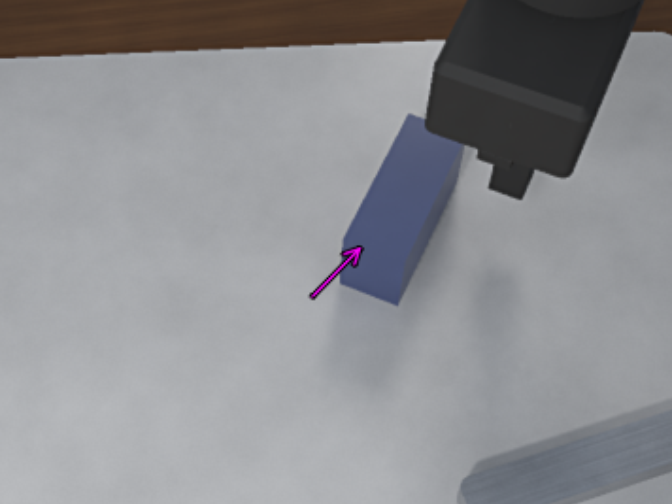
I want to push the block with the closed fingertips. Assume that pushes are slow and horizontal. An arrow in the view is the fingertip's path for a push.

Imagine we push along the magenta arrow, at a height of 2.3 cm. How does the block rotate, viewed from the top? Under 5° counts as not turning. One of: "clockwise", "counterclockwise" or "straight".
straight
